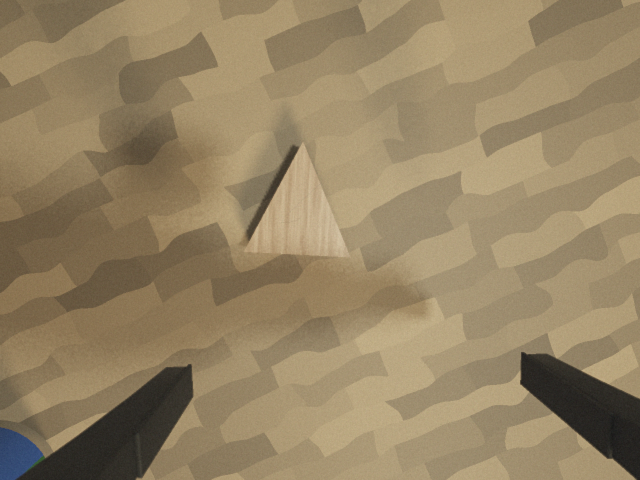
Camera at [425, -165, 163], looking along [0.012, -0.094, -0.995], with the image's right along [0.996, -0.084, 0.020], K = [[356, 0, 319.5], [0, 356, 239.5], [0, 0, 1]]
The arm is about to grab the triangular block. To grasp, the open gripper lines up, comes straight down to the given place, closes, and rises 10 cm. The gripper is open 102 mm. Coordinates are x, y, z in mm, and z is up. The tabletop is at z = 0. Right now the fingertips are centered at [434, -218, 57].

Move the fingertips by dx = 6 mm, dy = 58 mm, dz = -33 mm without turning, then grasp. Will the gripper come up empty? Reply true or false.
true
